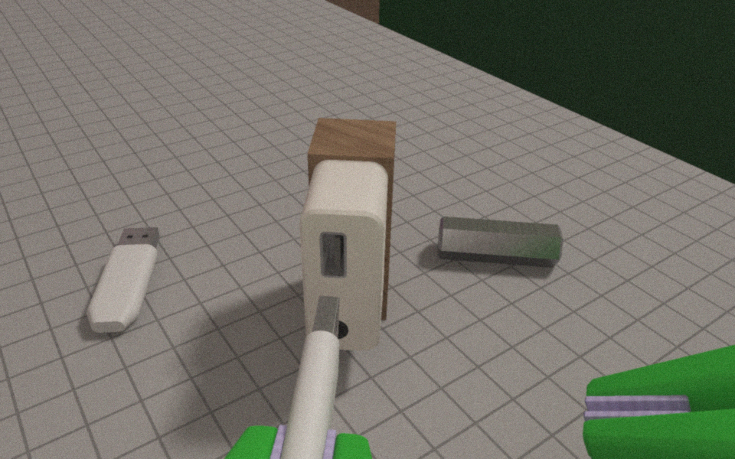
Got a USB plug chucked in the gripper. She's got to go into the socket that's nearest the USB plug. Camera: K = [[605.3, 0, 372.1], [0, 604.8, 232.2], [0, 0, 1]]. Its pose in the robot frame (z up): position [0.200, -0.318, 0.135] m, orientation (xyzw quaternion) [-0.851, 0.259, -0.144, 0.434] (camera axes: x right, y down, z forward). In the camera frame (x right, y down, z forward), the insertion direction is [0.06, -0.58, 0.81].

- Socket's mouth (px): (333, 255)
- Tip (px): (329, 315)
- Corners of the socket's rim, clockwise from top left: (322, 233), (343, 235), (344, 276), (323, 275)
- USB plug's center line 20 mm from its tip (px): (317, 386)
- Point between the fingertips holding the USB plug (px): (307, 444)
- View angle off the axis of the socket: 38.4 deg
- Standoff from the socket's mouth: 0.017 m
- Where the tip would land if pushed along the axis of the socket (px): (337, 267)
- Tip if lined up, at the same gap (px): (324, 303)
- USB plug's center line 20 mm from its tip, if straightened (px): (317, 385)
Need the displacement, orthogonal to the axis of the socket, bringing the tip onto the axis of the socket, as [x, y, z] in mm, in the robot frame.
[-0.7, 0.5, 3.6]
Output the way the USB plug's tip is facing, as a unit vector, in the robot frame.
[0.61, 0.79, 0.01]
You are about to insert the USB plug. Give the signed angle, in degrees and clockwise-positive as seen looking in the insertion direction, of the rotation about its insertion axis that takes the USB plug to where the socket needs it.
-2.4°
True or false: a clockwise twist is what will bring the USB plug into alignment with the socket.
False
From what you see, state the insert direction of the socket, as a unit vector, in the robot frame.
[0.61, 0.79, 0.00]
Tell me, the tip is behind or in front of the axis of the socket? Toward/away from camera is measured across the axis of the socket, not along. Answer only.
Behind
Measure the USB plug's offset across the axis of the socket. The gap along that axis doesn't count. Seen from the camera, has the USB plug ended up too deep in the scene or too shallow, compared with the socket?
Too deep
